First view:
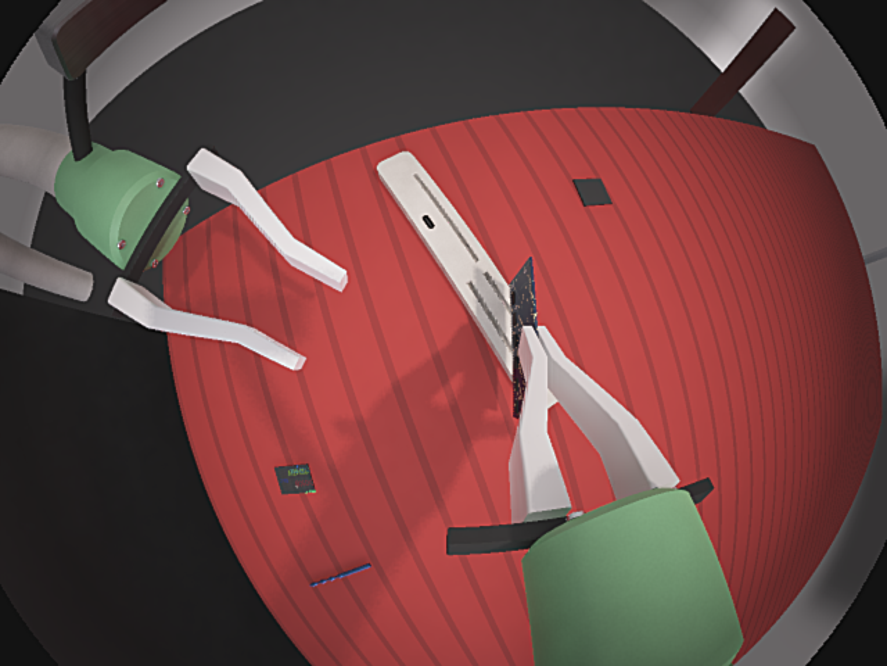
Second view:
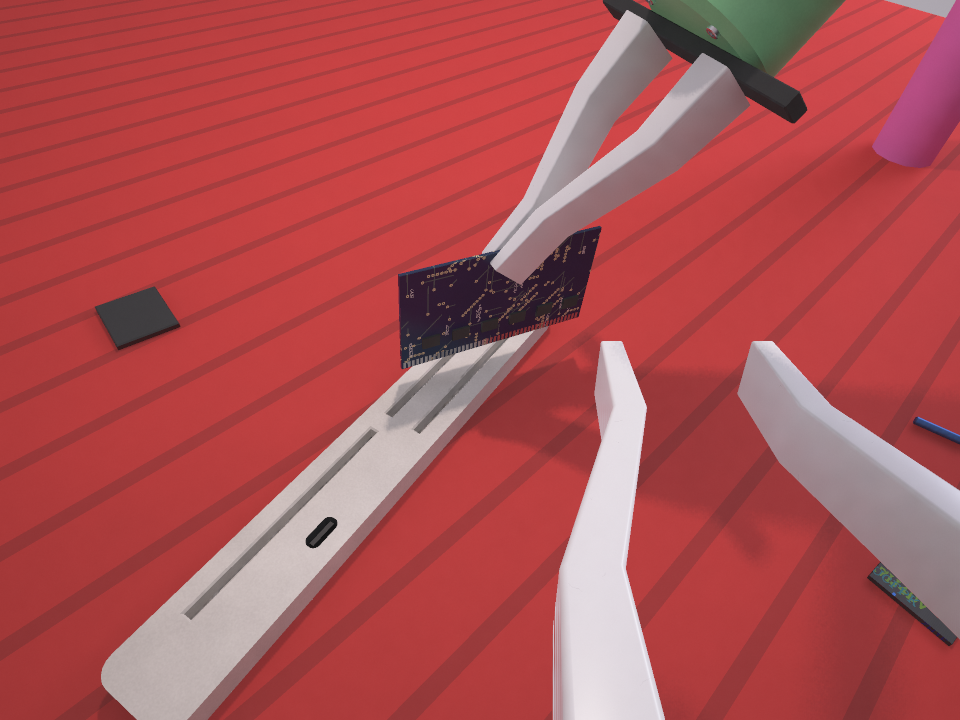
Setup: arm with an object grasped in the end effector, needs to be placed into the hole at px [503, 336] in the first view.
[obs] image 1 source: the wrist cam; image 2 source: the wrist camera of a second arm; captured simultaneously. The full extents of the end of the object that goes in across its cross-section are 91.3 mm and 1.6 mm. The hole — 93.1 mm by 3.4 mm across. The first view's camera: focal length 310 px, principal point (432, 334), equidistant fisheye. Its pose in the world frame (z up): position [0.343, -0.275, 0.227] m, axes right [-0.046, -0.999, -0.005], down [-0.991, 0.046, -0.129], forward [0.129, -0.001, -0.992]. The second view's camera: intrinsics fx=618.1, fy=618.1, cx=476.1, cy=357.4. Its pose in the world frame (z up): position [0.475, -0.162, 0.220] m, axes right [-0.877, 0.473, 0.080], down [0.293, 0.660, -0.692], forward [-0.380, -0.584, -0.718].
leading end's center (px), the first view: (512, 349)
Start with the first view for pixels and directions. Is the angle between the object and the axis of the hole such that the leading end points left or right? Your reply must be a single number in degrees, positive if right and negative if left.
1
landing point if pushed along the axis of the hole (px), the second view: (492, 354)
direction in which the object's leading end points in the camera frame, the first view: [0.01, 0.14, 0.99]
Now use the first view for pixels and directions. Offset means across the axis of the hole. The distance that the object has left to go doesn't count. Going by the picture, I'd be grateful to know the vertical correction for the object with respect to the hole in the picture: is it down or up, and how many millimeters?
Up, 10.0 mm
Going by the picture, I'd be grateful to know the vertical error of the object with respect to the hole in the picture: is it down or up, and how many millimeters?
Down, 10.0 mm
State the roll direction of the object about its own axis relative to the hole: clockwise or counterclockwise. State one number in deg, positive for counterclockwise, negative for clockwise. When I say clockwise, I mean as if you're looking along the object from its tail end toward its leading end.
-31
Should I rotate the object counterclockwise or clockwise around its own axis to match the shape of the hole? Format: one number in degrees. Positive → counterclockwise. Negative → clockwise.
31
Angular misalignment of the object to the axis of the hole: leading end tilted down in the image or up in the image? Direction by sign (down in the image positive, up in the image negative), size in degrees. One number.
1
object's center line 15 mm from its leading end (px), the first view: (518, 347)
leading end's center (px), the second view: (494, 340)
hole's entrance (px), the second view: (477, 365)
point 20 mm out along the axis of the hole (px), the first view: (510, 332)
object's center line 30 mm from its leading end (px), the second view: (500, 291)
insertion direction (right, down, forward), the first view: [0.00, 0.13, 0.99]
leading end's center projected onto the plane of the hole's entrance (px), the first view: (509, 350)
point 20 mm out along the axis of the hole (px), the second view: (480, 334)
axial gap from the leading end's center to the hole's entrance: 8.7 mm
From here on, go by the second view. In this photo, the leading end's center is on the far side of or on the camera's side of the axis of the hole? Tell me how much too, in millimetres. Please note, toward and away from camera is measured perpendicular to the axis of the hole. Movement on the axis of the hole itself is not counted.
far side, 8.9 mm
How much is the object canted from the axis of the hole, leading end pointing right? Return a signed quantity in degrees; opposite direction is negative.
0
